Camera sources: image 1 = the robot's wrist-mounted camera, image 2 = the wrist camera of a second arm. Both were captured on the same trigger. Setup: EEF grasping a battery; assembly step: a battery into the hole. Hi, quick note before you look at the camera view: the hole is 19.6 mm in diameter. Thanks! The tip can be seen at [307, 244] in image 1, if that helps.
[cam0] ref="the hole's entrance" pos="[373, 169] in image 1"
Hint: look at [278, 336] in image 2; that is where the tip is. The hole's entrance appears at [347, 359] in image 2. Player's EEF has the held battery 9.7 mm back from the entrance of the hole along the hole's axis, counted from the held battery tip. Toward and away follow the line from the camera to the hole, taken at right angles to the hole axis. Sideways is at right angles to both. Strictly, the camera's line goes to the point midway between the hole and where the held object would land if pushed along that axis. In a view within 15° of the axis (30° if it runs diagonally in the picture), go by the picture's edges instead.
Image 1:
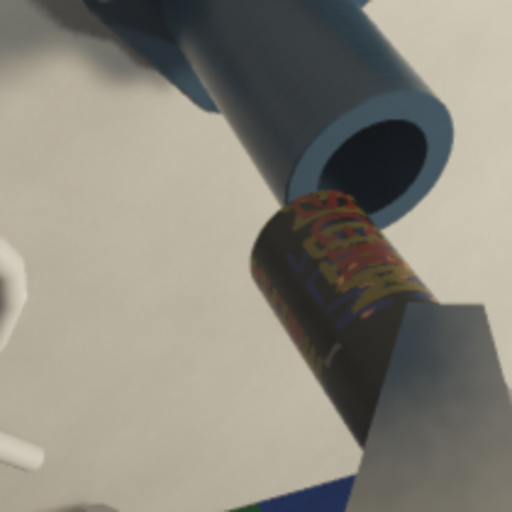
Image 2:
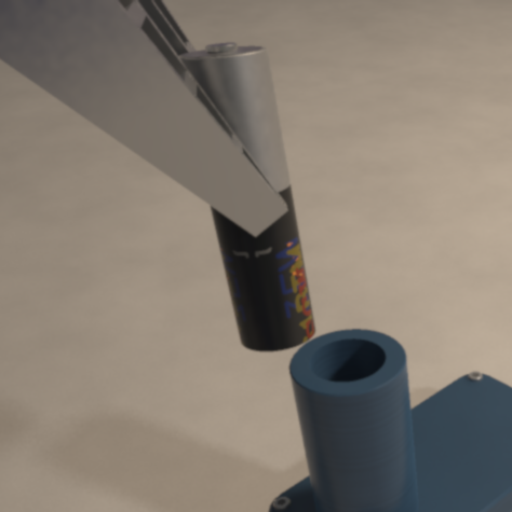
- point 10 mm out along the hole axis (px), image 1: [405, 212]
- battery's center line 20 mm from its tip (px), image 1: [372, 333]
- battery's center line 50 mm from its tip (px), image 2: [237, 126]
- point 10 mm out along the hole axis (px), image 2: [343, 326]
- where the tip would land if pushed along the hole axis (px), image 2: [284, 368]
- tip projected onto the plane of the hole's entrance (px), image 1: [279, 199]

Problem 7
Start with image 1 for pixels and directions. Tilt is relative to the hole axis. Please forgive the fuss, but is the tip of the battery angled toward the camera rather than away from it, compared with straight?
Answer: No

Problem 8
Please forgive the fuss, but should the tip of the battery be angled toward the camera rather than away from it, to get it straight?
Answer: Yes

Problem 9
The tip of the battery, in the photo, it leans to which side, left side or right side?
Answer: left

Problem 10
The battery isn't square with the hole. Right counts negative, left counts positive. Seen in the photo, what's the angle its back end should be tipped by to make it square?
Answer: 3.0°

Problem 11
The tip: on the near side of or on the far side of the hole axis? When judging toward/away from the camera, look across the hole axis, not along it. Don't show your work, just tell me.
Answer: near side

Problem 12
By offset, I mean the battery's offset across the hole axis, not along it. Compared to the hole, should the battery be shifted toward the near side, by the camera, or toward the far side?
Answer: Toward the far side, 7.4 mm.

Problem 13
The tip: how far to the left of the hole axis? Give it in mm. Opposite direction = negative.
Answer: 14.2

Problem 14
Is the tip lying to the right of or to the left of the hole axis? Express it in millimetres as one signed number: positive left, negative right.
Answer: 14.2

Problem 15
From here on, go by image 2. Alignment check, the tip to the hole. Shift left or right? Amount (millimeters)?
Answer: right, 15.9 mm

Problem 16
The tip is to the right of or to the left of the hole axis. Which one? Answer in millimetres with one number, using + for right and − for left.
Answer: -15.9
